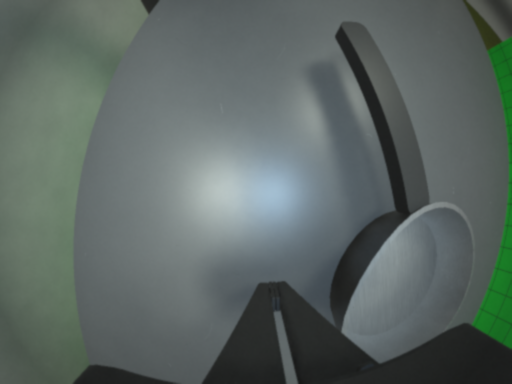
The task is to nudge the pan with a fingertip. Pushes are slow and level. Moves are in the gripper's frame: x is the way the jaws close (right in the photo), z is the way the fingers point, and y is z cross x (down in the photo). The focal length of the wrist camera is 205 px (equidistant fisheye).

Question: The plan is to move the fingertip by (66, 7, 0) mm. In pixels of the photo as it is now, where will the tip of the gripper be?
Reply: (361, 284)

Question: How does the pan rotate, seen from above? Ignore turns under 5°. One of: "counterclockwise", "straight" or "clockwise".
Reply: straight

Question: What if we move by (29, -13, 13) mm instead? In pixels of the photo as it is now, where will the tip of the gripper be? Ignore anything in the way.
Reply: (310, 260)

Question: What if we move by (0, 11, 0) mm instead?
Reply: (272, 301)

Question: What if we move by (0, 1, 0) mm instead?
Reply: (272, 289)

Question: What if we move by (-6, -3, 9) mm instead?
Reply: (262, 279)

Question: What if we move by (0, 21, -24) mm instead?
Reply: (276, 334)
